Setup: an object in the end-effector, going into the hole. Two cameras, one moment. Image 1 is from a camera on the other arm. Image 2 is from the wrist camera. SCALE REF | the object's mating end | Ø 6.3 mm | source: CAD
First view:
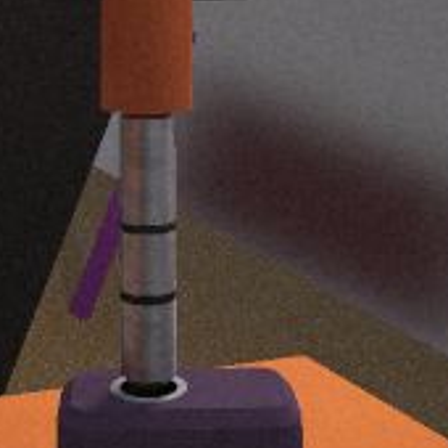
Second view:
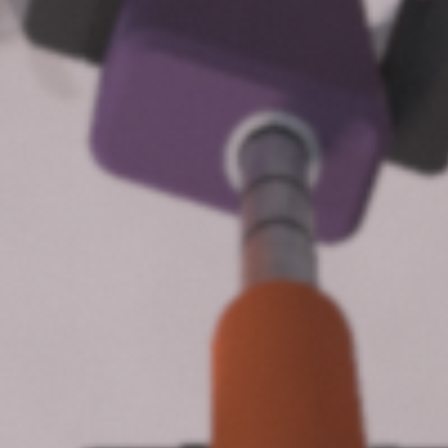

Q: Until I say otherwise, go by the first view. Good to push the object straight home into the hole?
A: Yes. It's lined up and straight, so push it straight in.
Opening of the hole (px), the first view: (148, 387)
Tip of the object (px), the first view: (148, 380)
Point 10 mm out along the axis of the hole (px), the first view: (148, 293)
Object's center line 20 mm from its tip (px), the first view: (147, 196)
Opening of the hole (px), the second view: (272, 159)
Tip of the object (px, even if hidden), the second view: (273, 162)
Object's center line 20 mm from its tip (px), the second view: (279, 278)
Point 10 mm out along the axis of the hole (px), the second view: (276, 213)
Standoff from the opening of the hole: 1 mm
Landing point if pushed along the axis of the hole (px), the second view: (272, 158)
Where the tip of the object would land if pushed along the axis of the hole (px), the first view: (148, 387)
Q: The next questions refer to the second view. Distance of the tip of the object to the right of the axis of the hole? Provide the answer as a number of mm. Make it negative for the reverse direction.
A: 0
